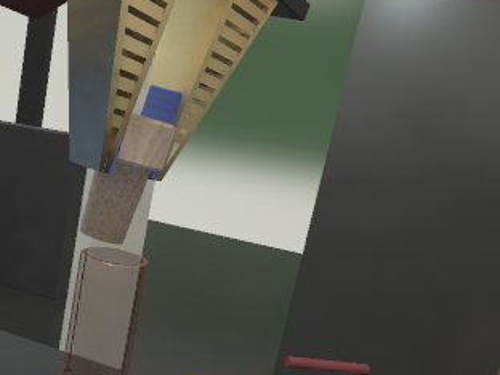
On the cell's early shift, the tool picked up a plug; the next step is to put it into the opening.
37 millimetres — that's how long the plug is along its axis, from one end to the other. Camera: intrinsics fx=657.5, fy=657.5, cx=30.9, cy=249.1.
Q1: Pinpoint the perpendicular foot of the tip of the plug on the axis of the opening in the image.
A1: (116, 247)

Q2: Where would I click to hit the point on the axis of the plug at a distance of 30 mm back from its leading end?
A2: (132, 139)

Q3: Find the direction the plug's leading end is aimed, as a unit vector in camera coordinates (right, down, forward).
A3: [-0.28, 0.93, 0.23]

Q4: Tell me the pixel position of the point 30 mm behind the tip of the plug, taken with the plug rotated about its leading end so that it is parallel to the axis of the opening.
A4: (117, 136)

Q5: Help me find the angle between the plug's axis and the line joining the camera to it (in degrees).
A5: 79°

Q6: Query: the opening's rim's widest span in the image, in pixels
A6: 58 px

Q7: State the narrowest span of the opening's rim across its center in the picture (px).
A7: 14 px

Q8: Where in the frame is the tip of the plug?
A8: (101, 236)

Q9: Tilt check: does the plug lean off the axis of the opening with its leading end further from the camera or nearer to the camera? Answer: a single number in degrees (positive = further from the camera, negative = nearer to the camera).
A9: -2

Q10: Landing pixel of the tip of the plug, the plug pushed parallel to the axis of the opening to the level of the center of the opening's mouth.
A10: (99, 244)

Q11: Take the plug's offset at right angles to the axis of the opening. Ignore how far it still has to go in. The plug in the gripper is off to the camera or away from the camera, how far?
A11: Away from the camera, 12 mm.

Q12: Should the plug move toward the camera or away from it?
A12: toward

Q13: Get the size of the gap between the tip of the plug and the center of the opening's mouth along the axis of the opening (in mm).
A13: 2 mm

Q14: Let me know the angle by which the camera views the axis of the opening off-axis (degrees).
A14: 76°

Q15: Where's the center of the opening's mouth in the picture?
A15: (114, 256)
